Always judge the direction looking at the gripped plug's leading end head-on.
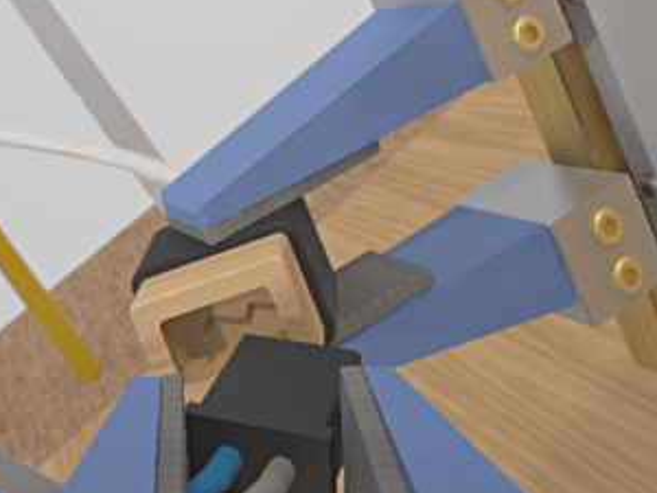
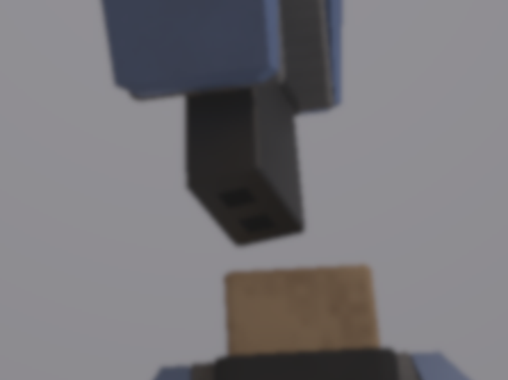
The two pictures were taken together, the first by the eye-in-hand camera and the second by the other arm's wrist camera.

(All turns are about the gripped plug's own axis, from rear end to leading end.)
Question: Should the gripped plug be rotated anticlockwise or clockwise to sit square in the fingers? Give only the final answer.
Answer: Anticlockwise
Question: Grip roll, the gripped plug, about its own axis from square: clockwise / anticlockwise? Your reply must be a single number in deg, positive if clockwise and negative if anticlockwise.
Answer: 2
